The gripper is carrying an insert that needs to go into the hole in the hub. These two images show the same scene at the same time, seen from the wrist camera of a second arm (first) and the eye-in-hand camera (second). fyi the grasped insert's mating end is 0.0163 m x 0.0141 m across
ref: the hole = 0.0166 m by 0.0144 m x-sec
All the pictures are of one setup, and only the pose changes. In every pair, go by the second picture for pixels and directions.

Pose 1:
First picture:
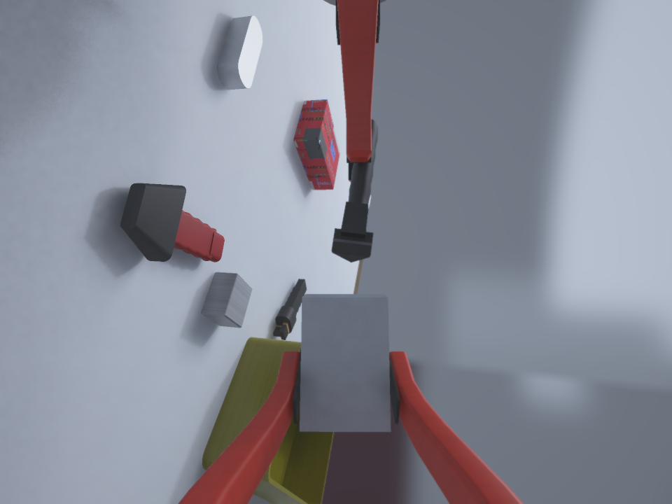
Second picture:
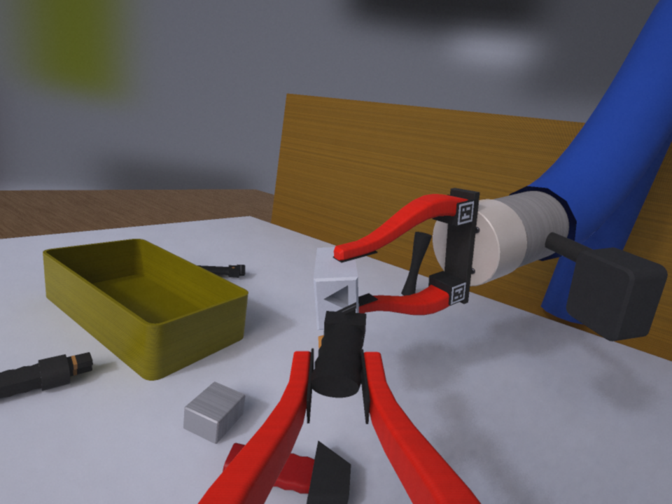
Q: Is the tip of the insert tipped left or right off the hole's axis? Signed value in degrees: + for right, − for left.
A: 6
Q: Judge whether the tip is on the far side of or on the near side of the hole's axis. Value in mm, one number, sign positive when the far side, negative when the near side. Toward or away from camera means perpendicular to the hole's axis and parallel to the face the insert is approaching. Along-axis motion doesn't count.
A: 1.7
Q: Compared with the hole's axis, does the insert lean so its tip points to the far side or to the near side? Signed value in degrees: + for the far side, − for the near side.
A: 8
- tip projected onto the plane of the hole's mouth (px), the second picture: x=345, y=300

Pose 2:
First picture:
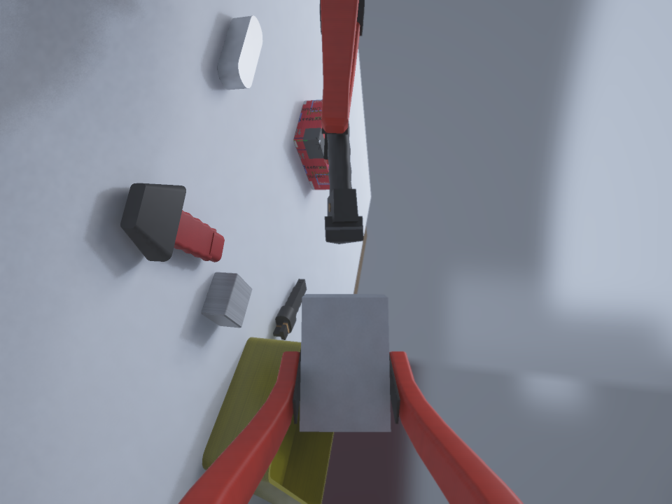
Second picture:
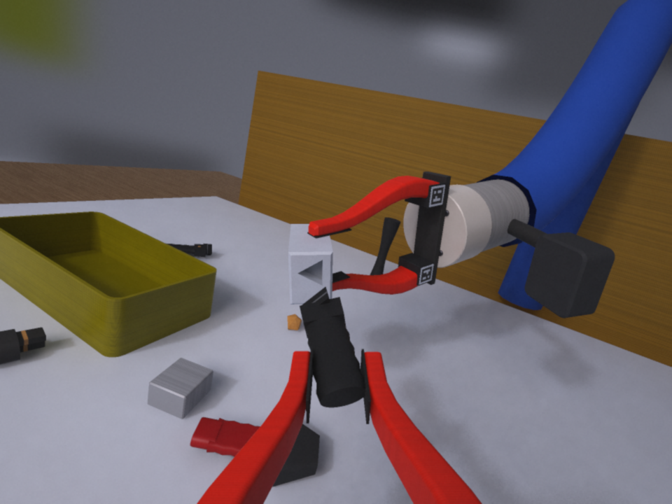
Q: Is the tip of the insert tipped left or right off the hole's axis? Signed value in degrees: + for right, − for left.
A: -5
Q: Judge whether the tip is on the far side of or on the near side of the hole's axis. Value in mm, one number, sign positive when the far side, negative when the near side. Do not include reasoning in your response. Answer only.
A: 5.2
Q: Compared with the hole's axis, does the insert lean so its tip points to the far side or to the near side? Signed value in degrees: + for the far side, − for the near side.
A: -3
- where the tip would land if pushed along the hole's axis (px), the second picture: x=317, y=280

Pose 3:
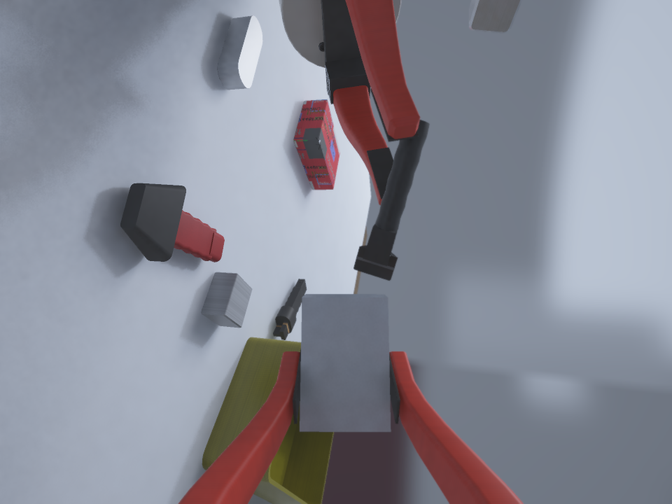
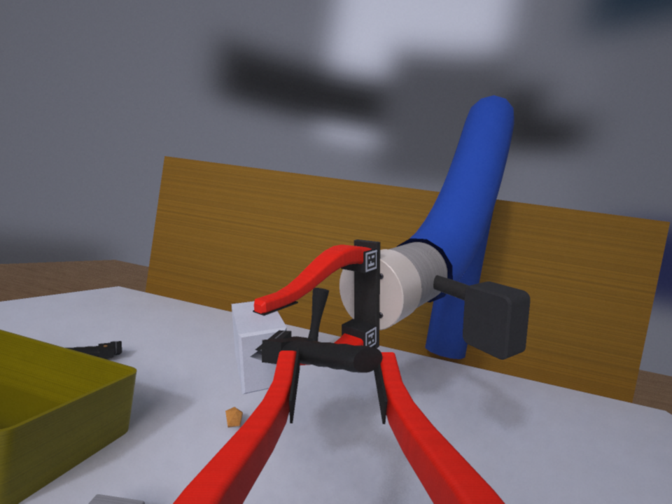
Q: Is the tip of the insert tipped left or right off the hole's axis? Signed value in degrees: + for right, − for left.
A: -30
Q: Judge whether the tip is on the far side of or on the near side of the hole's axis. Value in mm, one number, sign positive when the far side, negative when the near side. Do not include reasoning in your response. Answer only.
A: -7.7
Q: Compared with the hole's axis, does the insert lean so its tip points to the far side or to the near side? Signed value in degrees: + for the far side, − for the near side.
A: 7
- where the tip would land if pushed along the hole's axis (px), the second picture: x=267, y=339

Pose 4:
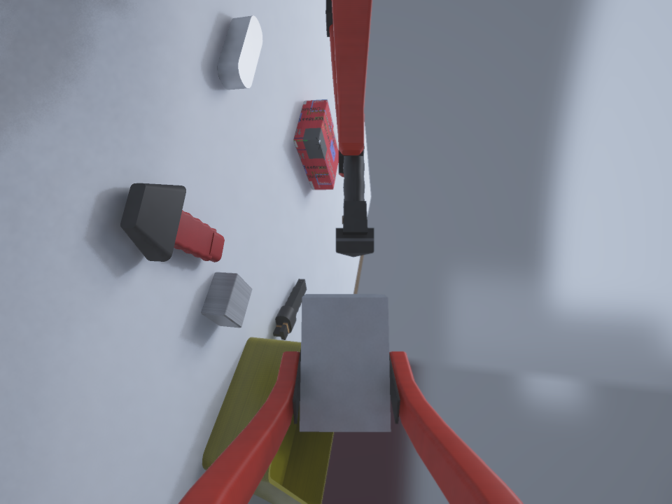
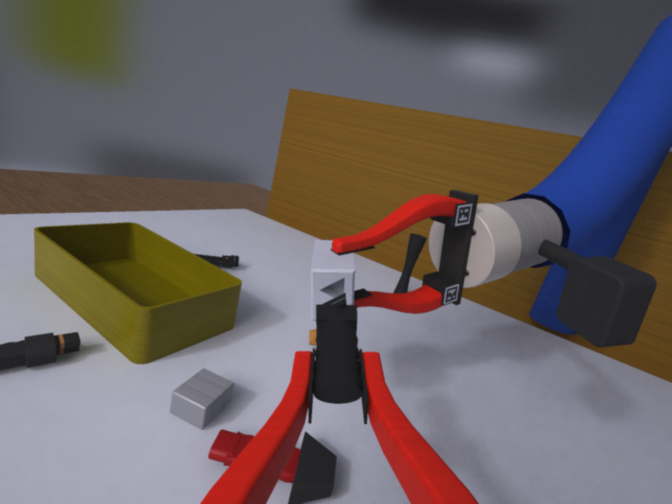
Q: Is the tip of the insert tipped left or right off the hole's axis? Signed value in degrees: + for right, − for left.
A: 0
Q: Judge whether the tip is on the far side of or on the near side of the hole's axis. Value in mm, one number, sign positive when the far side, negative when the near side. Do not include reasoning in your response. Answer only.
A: 0.0
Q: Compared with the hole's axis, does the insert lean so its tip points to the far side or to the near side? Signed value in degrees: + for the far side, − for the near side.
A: 0
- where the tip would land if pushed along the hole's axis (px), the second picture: x=335, y=290

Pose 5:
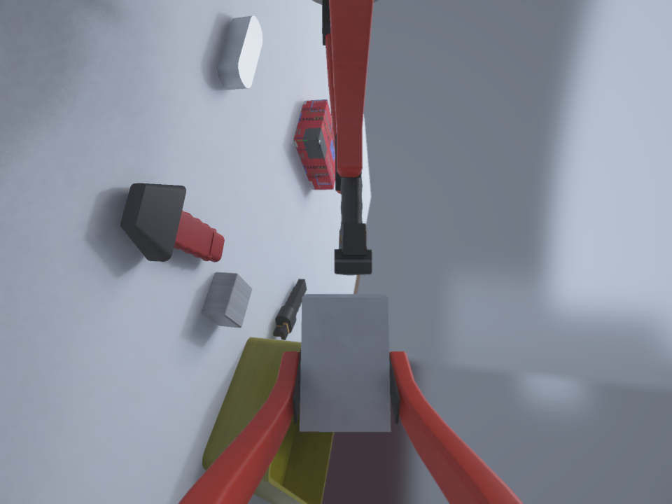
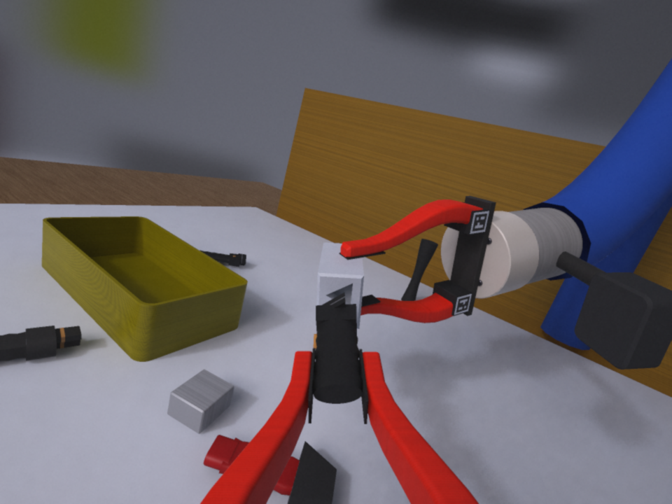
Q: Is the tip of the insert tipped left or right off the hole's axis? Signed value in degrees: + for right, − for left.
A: -2
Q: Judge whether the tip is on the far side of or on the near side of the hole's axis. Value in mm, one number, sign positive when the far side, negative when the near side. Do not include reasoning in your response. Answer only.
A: 0.9
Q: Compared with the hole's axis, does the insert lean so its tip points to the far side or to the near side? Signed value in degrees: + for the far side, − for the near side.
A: 0
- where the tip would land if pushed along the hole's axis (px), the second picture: x=336, y=297

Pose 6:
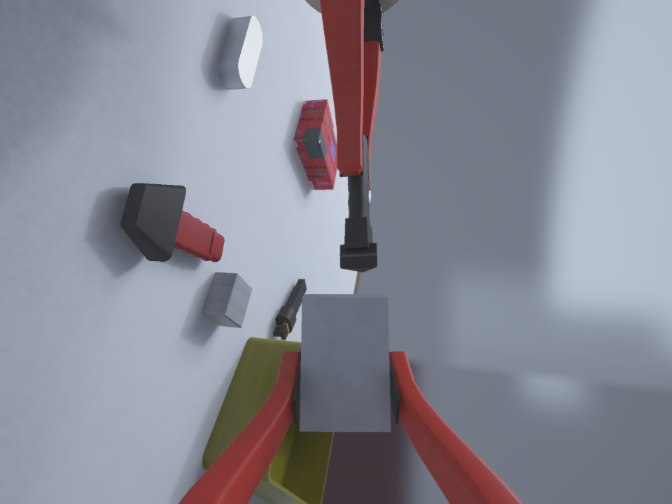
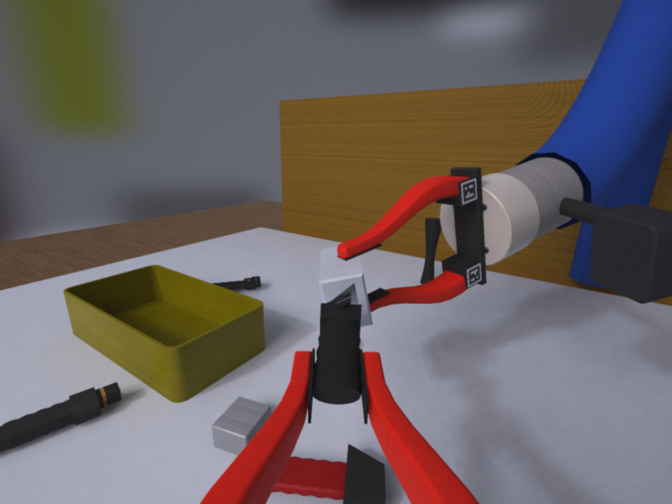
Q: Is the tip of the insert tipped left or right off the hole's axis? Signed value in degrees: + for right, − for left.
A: 3
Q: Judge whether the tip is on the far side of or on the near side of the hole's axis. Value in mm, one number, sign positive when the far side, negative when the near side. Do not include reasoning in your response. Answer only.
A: -2.2
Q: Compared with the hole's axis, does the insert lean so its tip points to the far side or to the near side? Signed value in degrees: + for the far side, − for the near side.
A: -1
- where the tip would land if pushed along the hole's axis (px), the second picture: x=341, y=294
